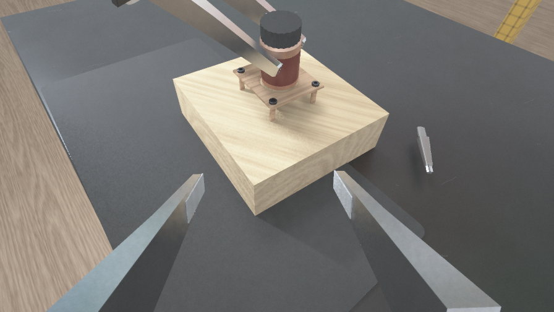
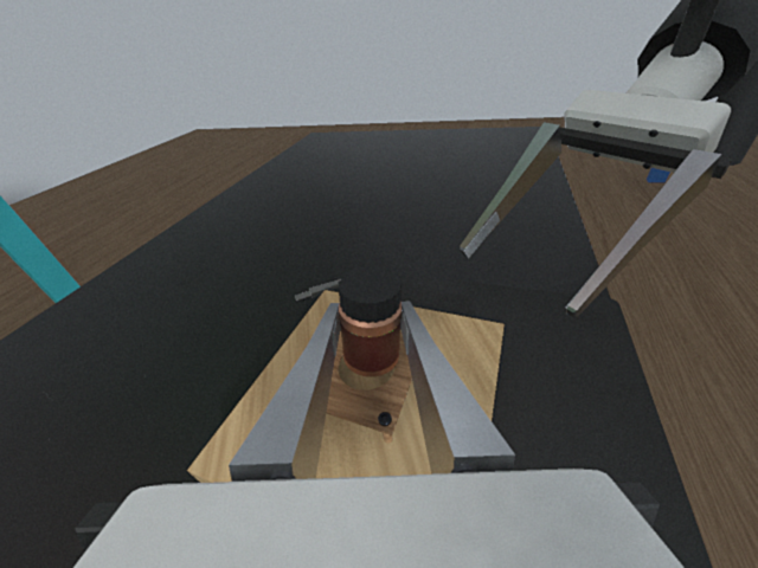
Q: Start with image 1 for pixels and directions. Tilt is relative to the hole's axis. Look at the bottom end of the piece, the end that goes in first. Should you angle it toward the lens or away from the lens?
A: toward
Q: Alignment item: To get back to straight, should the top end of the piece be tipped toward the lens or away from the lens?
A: The top end should be tipped 5.7° away from the lens.
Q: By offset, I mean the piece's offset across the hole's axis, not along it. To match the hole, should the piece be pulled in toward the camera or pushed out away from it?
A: Pushed out
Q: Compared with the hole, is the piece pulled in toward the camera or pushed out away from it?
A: Pulled in
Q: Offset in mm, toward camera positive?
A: 4.0 mm
